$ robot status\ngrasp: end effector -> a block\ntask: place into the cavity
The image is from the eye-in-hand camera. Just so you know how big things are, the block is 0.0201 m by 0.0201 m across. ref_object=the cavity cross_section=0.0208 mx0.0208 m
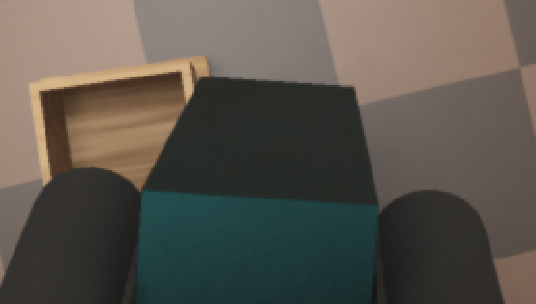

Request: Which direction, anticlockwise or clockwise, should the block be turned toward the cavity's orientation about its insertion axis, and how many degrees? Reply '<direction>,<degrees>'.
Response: anticlockwise,12

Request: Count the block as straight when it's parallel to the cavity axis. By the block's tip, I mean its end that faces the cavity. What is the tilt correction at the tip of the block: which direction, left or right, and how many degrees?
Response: Left, 2°

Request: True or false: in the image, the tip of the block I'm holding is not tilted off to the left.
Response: True

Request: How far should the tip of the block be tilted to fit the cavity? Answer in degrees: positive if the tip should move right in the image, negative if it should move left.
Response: -2°

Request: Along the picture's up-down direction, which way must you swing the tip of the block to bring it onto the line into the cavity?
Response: Downward

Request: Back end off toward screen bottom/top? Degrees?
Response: Toward screen bottom, 9°

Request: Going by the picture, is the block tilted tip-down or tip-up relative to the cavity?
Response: tip-up

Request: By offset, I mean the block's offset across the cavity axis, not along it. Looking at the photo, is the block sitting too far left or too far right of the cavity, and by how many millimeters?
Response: Too far right, 21.8 mm
